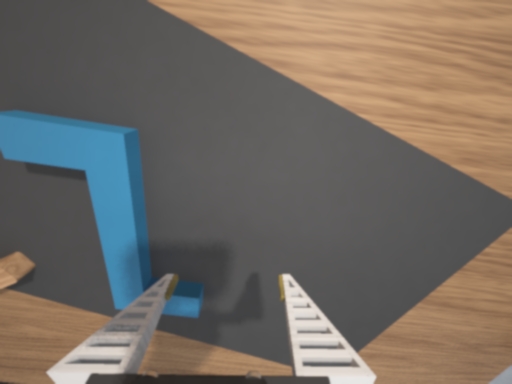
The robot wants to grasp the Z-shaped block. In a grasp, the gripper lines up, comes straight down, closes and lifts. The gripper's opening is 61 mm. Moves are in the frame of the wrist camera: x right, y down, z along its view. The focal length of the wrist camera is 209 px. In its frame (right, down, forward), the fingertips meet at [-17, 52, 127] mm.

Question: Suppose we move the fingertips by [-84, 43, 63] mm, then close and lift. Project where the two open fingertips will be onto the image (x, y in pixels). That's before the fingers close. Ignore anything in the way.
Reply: [112, 295] and [178, 295]

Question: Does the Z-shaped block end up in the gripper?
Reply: No.

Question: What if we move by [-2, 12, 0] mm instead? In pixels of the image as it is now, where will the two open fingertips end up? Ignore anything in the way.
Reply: [174, 296] and [274, 297]

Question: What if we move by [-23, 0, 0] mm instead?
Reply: [141, 276] and [241, 276]
